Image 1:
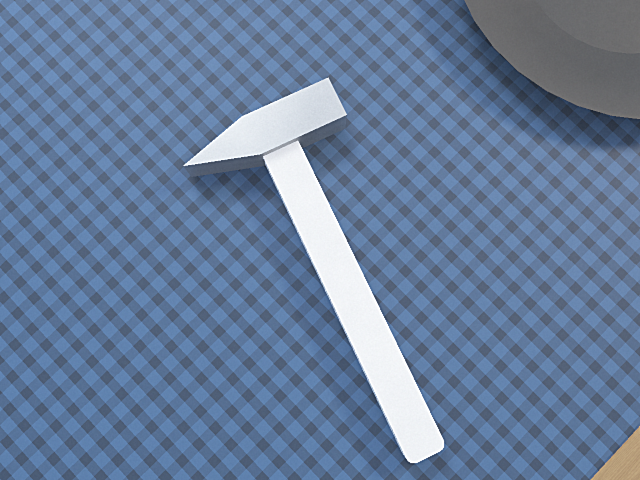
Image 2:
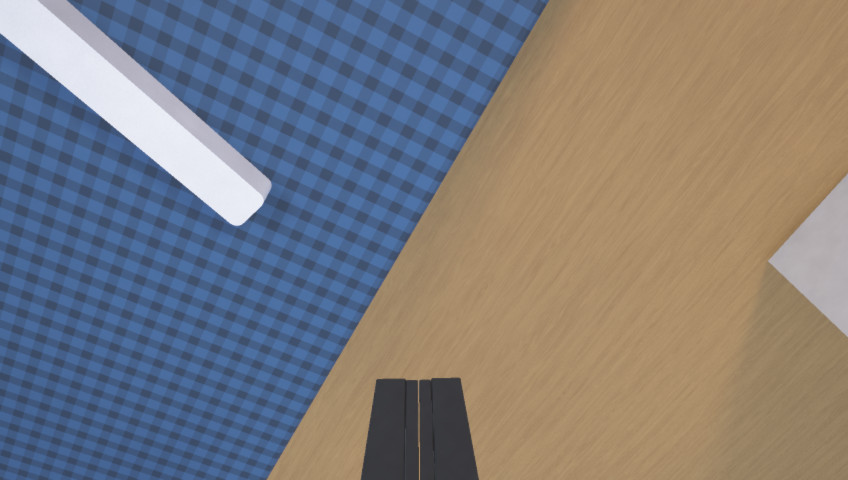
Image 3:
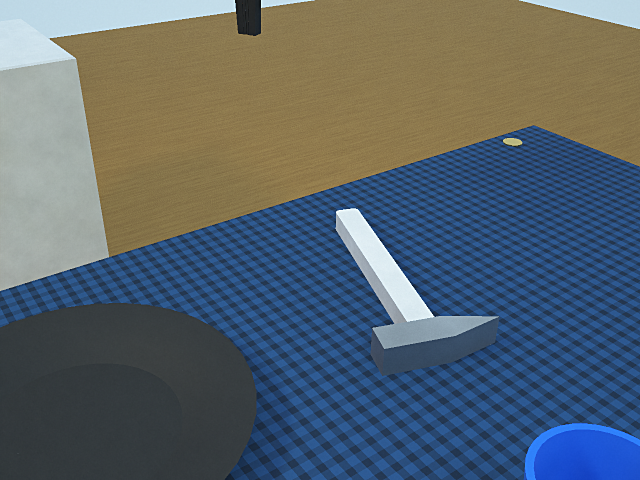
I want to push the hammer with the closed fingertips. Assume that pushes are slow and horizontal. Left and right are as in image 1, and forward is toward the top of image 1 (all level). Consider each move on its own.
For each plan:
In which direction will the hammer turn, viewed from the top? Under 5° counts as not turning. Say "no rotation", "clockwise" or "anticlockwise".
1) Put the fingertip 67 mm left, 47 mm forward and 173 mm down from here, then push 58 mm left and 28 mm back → clockwise
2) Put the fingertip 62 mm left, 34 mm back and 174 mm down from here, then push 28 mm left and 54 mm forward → no rotation
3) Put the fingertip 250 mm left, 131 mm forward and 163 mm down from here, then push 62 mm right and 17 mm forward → no rotation
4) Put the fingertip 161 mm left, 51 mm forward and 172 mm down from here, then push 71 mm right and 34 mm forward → anticlockwise
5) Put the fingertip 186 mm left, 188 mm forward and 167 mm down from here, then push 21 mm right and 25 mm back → no rotation
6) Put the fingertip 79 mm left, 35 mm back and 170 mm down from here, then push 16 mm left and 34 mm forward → no rotation
